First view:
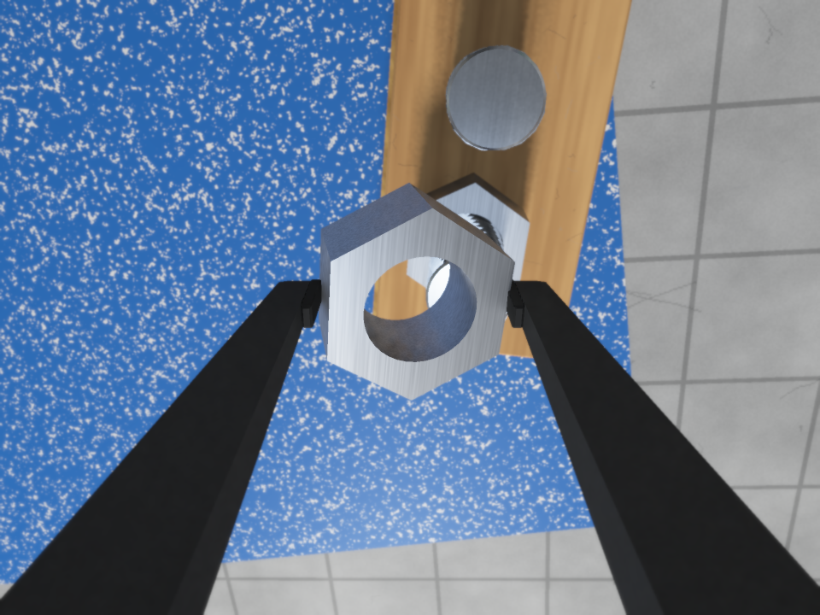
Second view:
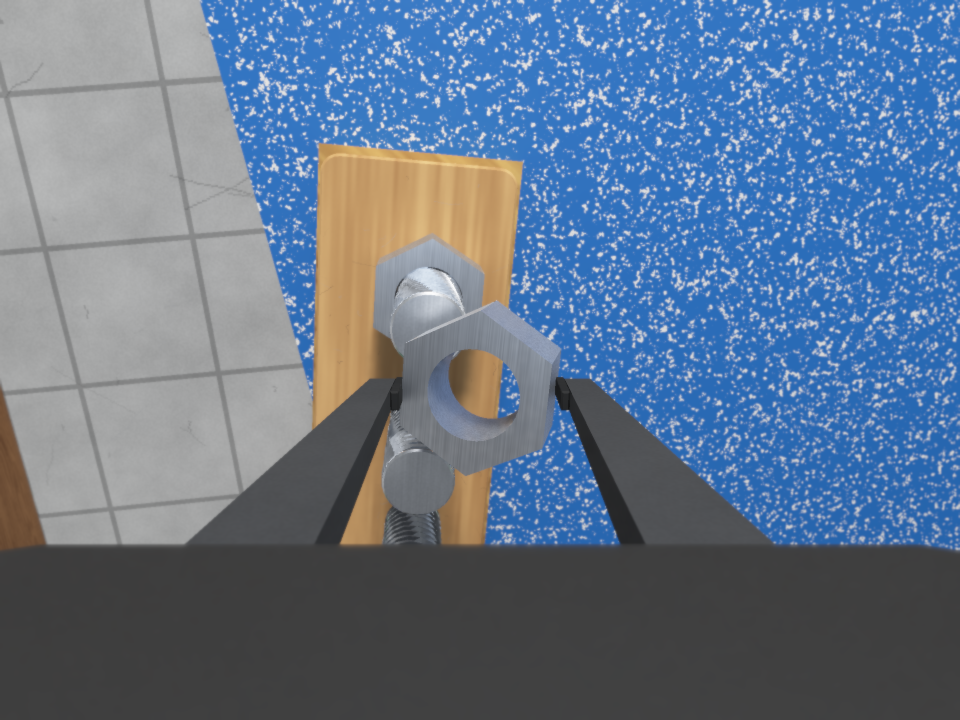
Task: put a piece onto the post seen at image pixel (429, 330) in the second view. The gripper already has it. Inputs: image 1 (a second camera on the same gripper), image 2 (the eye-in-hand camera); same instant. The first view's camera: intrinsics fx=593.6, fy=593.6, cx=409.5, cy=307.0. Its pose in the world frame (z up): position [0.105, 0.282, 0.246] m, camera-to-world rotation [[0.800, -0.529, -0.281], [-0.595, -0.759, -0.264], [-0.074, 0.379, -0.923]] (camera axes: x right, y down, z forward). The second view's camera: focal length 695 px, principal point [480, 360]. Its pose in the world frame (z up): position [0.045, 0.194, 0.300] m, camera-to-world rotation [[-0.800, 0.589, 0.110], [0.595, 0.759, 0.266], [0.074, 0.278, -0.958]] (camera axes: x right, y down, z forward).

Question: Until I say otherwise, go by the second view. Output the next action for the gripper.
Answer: Swing the piece's rear end 16 deg to the right and 6 deg further from the camera, pivoting on its leading end. Move the piece 15 mm to the left and 13 mm nearer to the camera. Then push it straight on.
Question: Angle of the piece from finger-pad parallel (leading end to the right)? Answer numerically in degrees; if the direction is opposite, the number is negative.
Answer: +13
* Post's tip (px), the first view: [469, 298]
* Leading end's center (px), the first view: [400, 274]
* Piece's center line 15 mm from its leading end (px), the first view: [415, 300]
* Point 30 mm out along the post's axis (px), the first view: [471, 348]
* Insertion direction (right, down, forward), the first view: [0.07, -0.38, 0.92]
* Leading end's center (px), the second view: [489, 377]
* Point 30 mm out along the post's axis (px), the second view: [429, 358]
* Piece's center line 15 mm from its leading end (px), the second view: [477, 390]
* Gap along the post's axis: 13 mm
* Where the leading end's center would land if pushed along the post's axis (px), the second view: [486, 364]
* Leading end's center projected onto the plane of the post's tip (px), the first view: [405, 257]
